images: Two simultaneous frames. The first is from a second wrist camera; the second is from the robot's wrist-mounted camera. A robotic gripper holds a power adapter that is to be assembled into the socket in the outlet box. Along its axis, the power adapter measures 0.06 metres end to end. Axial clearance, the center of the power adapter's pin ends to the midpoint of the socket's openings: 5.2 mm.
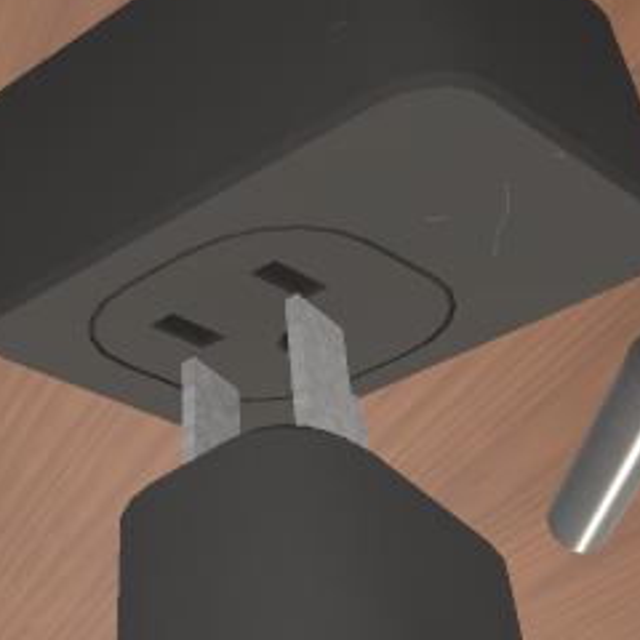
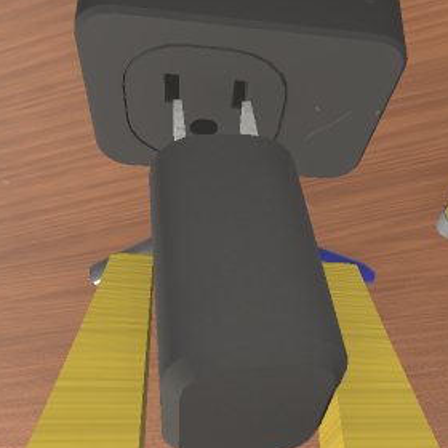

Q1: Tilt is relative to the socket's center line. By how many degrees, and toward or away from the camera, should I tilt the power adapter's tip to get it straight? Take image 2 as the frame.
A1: 15 degrees, toward the camera.
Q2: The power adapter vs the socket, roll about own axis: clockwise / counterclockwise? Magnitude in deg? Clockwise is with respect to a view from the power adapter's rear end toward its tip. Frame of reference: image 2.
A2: 0 degrees
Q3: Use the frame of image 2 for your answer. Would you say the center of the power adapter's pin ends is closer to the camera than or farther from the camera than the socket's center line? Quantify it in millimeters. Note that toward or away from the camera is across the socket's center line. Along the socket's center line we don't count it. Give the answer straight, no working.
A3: farther, 1.3 mm
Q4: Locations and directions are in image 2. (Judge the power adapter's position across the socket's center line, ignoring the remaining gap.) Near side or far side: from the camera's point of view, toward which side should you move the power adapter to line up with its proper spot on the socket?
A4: Near side
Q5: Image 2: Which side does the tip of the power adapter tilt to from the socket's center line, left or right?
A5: left
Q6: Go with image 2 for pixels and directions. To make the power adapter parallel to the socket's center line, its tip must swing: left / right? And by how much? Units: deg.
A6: right, 6 degrees
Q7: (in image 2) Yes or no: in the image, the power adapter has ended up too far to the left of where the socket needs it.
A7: No
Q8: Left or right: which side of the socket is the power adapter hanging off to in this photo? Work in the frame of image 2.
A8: right
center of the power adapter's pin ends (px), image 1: (296, 371)
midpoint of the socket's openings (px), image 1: (271, 322)
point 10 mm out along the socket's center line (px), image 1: (288, 420)
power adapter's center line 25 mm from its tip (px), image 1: (319, 613)
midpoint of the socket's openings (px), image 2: (206, 110)
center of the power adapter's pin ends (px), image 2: (210, 136)
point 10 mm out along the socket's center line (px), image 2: (204, 152)
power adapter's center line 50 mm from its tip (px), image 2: (243, 355)
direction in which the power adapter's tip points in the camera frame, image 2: [-0.17, -0.79, 0.59]
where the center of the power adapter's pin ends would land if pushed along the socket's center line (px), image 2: (210, 114)
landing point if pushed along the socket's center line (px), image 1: (287, 322)
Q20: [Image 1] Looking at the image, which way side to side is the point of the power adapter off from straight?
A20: Right
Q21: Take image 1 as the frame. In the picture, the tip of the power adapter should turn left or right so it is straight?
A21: left
